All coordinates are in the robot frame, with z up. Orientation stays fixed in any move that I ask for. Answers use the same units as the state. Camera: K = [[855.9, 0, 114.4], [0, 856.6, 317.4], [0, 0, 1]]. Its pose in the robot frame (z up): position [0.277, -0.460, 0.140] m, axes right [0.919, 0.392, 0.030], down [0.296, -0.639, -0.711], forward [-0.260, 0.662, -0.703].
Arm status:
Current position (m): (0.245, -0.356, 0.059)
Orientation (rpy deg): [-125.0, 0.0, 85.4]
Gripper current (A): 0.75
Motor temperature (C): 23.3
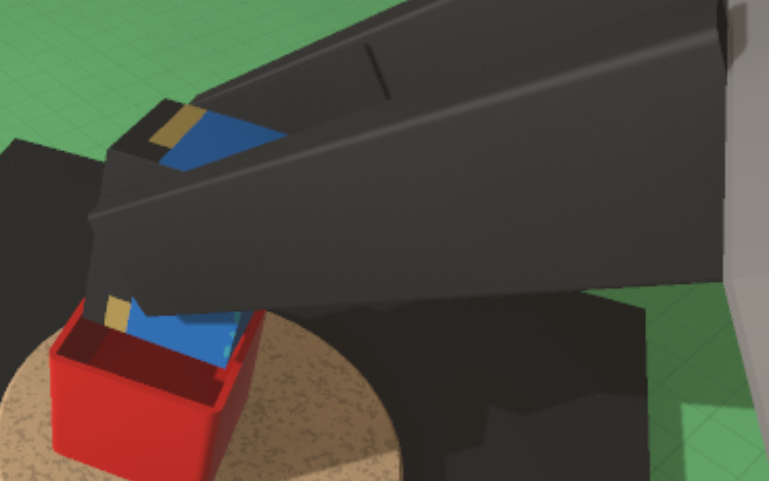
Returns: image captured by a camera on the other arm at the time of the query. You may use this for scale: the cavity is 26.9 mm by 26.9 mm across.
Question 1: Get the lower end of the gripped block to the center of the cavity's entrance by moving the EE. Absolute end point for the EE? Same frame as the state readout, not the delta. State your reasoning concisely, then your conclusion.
Now at (0.245, -0.356, 0.059)
Move by (-0.002, -0.002, -0.003)
x: 0.245 - 0.002 = 0.243
y: -0.356 - 0.002 = -0.358
z: 0.059 - 0.003 = 0.056
Answer: (0.243, -0.358, 0.056)
